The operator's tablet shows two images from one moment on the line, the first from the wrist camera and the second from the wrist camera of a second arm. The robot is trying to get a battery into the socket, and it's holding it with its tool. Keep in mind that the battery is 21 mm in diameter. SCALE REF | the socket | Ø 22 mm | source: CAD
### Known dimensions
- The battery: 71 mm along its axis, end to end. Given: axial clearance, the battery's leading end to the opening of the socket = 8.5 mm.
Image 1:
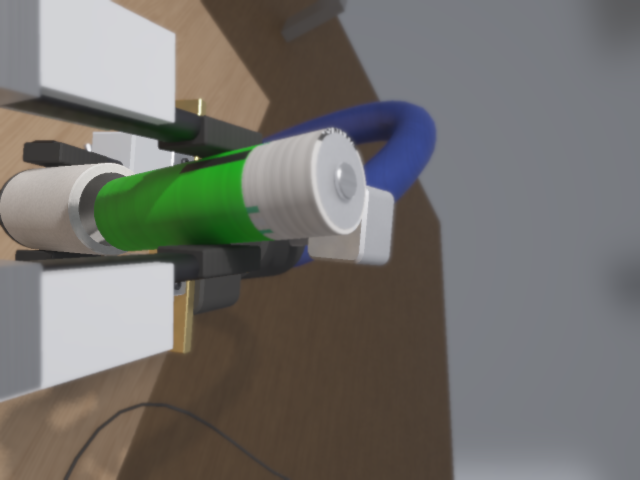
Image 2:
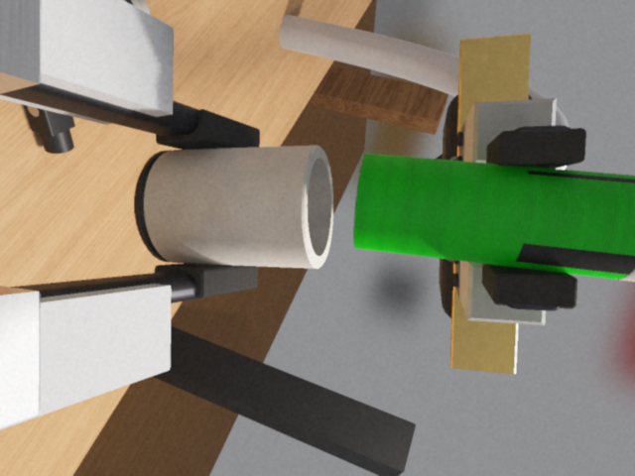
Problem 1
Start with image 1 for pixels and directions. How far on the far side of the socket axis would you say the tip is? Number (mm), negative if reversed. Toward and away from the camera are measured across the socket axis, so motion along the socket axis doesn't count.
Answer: -1.5
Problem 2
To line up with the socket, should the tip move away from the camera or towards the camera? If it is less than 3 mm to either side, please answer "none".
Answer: none
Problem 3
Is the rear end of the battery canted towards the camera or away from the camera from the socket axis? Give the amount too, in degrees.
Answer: 4° towards
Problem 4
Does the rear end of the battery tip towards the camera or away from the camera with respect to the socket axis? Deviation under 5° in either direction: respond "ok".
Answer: ok
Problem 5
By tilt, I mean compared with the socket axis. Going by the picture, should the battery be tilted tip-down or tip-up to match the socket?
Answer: tip-up
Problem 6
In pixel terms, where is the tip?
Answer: (129, 214)
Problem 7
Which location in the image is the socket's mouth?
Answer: (114, 209)
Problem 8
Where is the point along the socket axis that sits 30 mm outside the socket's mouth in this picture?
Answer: (188, 210)
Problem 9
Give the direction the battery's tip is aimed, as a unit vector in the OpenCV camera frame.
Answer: [-0.84, 0.06, 0.54]
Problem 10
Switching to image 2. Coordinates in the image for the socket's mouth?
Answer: (320, 207)
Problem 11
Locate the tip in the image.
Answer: (359, 201)
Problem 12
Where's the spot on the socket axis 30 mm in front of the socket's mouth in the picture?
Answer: (461, 208)
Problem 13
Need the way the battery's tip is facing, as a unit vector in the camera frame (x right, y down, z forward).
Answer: [-0.98, -0.12, 0.17]
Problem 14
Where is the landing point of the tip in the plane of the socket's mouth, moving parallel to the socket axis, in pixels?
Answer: (322, 201)
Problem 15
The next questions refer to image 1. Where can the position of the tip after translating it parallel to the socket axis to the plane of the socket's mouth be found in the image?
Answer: (110, 214)
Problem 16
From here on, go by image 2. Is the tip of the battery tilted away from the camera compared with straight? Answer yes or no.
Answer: no
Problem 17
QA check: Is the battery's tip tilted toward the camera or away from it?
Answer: The tip is tilted 4° toward the camera.
